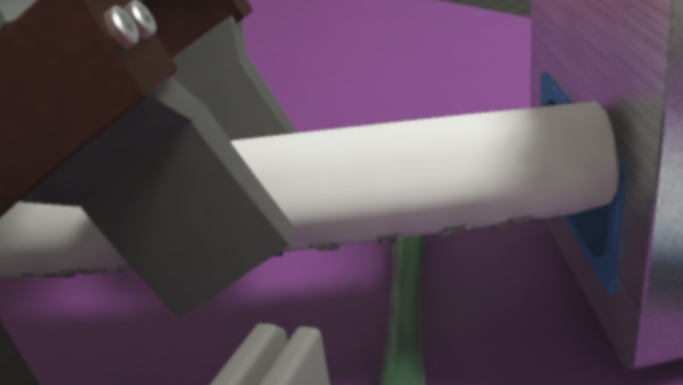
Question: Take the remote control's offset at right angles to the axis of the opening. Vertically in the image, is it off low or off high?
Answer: High
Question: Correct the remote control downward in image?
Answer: Yes
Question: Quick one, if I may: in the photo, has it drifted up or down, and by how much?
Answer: Up, 2.1 mm
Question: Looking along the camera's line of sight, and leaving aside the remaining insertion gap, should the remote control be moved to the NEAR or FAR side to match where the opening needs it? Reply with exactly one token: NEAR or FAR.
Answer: FAR
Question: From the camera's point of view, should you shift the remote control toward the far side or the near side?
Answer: The far side
